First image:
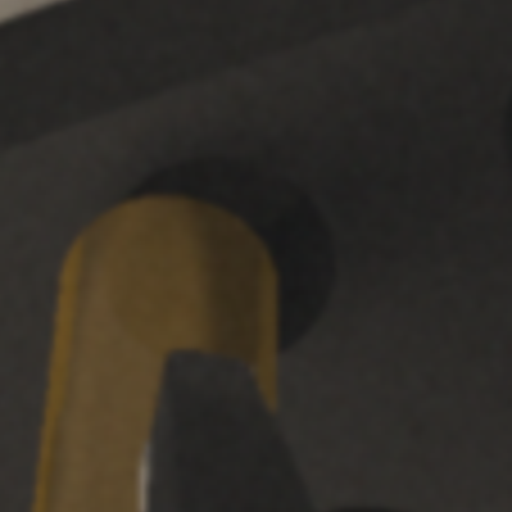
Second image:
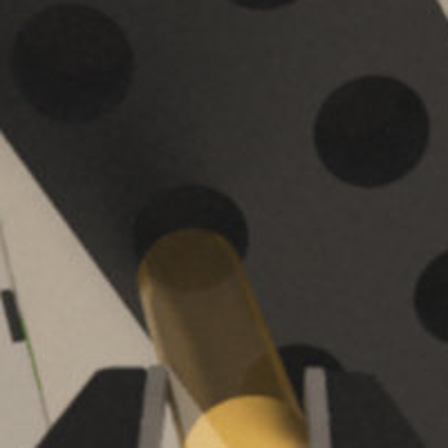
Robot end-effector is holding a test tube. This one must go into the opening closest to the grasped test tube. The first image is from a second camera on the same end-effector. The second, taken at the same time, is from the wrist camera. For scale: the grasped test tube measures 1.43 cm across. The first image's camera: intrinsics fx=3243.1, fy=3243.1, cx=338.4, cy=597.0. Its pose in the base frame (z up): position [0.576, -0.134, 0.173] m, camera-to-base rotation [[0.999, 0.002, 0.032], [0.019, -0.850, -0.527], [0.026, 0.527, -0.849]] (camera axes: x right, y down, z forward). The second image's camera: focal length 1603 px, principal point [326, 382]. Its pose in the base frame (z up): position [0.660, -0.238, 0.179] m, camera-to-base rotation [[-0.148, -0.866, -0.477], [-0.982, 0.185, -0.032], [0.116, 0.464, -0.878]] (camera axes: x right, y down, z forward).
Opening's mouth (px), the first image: [218, 265]
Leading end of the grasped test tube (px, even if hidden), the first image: [170, 283]
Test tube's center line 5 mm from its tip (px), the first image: [167, 323]
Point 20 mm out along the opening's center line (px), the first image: [216, 405]
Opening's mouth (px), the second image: [190, 238]
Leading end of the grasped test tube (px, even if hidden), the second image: [189, 274]
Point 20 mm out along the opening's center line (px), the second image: [197, 299]
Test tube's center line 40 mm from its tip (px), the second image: [235, 415]
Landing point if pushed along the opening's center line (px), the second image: [188, 260]
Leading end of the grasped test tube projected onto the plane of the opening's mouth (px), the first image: [171, 251]
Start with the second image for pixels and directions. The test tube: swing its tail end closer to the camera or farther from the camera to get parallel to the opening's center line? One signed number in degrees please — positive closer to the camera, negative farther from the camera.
0.5
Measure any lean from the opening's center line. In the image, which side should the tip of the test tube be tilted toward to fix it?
Right
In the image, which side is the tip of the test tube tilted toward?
Left
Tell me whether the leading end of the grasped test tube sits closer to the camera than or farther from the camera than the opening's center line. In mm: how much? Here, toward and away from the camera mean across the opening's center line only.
Farther, 3 mm
